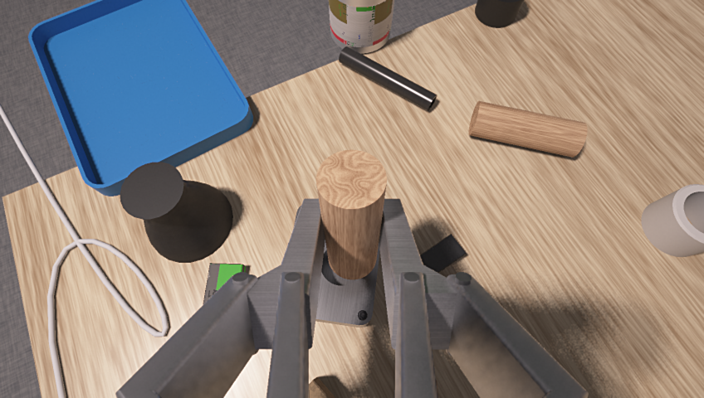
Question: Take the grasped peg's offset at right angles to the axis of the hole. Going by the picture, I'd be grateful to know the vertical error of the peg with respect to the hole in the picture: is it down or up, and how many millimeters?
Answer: Down, 3 mm
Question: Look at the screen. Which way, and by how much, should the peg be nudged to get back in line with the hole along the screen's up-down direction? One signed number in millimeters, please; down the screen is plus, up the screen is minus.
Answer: -3 mm
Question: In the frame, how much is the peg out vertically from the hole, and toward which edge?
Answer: 3 mm, toward the bottom edge
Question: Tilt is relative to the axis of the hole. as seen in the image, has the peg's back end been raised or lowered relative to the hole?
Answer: it's been raised.
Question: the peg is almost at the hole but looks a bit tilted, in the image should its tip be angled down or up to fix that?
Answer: its tip should be angled up.
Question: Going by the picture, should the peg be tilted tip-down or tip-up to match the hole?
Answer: tip-up
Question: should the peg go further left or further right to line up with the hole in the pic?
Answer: further left
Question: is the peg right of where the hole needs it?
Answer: yes
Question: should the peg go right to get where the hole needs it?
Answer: no
